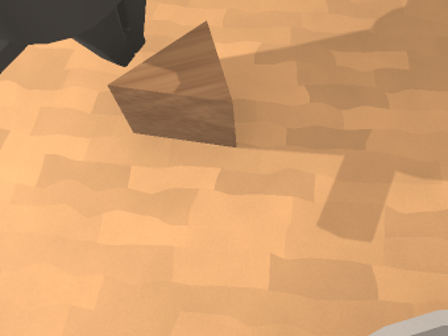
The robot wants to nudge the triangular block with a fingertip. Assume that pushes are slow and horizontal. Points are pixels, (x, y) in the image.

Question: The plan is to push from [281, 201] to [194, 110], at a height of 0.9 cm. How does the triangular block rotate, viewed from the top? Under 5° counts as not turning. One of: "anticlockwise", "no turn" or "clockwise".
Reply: anticlockwise
